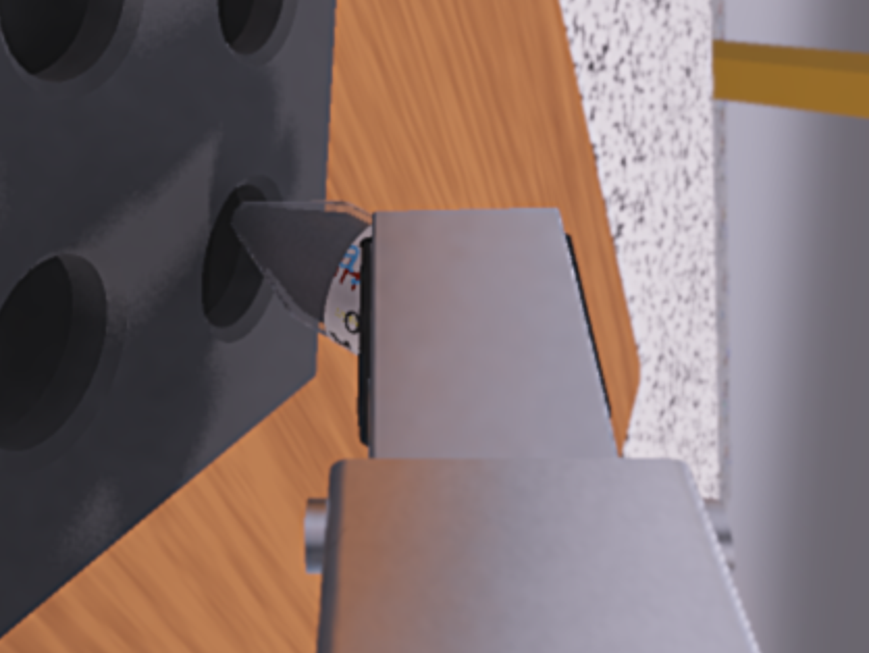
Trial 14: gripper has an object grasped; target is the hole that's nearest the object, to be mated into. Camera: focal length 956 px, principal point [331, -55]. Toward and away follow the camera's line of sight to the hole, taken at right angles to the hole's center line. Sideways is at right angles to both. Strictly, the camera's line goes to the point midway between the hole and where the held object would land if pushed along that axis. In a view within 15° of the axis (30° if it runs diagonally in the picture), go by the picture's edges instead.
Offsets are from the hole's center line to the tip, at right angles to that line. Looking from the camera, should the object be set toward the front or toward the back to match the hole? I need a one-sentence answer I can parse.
It should be set toward the back.
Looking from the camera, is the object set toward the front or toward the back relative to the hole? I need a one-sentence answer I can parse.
It is set toward the front.
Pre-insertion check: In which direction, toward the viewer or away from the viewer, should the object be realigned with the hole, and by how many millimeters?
Away from the viewer, 5.5 mm
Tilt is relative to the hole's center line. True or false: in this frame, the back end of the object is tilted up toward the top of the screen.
False
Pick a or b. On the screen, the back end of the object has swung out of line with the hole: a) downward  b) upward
a
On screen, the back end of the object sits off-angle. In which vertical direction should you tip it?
Up
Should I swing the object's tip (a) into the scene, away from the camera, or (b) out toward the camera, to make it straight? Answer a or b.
b
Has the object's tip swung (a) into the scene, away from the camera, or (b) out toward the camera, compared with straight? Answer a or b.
a
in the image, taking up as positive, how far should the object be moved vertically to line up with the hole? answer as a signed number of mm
-5.3 mm
